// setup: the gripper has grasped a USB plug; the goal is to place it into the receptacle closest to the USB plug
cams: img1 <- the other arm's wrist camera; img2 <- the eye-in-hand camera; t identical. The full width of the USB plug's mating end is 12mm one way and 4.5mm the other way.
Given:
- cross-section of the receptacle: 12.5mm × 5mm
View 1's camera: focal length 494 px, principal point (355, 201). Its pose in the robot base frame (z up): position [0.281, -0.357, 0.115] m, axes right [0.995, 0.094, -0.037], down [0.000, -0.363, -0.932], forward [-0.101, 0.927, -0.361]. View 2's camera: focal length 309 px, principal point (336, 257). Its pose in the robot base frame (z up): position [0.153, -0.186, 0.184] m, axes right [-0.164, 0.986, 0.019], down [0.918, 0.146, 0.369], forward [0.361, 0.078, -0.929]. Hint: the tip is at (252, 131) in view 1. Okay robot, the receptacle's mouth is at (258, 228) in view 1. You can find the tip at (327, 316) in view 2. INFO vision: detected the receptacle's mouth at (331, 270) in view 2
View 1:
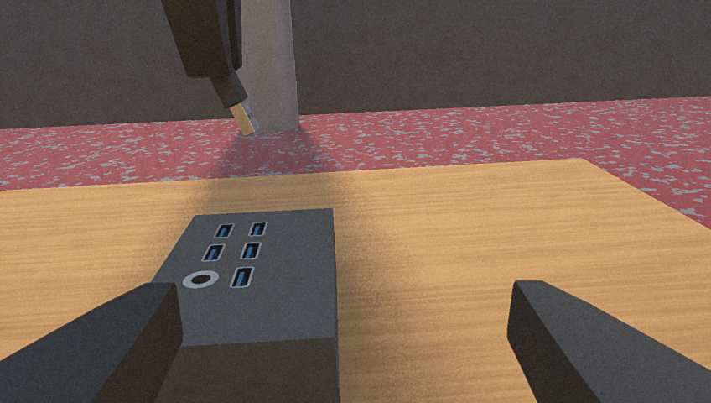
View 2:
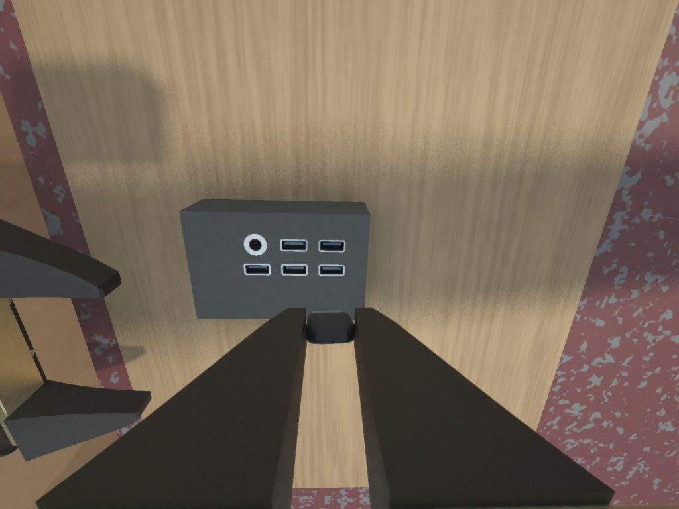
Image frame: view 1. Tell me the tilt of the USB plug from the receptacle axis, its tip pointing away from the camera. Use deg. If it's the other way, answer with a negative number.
-7

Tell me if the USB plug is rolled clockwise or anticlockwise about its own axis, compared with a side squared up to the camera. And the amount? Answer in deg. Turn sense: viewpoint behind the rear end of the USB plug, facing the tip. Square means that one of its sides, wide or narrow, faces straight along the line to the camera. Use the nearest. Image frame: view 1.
clockwise, 12 degrees

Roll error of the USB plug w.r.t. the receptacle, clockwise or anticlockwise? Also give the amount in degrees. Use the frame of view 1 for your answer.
anticlockwise, 1 degree

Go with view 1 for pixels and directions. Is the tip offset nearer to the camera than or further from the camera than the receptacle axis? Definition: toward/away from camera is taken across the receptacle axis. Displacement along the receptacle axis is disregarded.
nearer

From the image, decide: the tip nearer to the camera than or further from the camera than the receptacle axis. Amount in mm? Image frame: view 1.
nearer, 2.4 mm

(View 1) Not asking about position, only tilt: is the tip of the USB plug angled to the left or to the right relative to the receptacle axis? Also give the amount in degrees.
right, 21 degrees
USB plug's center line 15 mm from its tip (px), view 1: (233, 95)
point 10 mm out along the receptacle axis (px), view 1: (255, 206)
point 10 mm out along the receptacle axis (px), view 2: (331, 278)
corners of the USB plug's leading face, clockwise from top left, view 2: (312, 311), (341, 310), (341, 321), (312, 321)
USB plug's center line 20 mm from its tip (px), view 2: (329, 326)
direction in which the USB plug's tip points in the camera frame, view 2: [-0.07, 0.00, 1.00]
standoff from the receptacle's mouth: 41.4 mm
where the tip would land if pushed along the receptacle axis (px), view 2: (327, 274)
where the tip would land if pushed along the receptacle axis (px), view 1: (263, 230)

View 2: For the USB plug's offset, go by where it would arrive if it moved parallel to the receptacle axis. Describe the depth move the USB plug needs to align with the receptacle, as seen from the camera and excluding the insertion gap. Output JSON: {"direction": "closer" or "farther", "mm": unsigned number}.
{"direction": "closer", "mm": 2.5}
